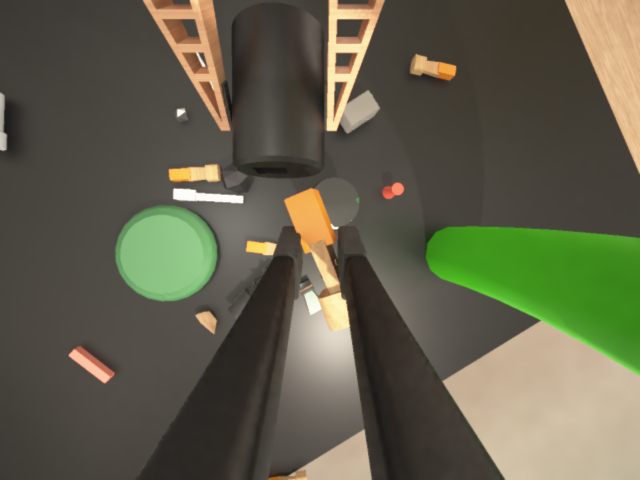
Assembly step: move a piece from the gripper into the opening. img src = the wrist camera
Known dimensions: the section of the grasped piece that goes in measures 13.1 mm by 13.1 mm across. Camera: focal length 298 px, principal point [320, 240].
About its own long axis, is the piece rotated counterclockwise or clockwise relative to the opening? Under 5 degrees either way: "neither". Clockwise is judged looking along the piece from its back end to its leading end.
counterclockwise
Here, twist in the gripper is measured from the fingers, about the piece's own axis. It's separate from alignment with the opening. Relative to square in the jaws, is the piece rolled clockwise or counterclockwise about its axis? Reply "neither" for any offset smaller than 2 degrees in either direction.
counterclockwise
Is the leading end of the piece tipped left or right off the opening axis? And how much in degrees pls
left, 21 degrees
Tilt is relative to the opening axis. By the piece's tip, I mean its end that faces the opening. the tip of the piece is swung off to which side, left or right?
left
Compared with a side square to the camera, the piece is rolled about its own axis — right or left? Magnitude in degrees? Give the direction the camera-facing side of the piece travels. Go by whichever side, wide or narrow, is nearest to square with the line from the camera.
left, 12 degrees
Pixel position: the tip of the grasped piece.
[301, 194]
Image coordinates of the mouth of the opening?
[271, 171]
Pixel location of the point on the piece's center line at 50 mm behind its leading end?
[342, 299]
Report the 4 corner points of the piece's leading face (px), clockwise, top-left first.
[284, 199], [311, 188], [317, 190], [292, 200]
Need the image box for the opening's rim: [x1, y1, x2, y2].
[252, 167, 289, 174]
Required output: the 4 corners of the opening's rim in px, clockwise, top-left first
[252, 167], [285, 167], [289, 174], [258, 174]
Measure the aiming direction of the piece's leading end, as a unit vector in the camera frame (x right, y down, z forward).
[-0.36, -0.93, -0.03]
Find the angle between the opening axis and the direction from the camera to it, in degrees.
79 degrees
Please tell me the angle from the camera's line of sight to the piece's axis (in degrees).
82 degrees
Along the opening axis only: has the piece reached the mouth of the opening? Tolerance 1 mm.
no
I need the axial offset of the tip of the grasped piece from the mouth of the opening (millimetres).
10.1 mm
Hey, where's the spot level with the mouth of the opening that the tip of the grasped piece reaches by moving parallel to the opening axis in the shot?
[301, 171]
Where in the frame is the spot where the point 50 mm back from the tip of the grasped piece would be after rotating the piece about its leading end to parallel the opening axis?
[301, 307]
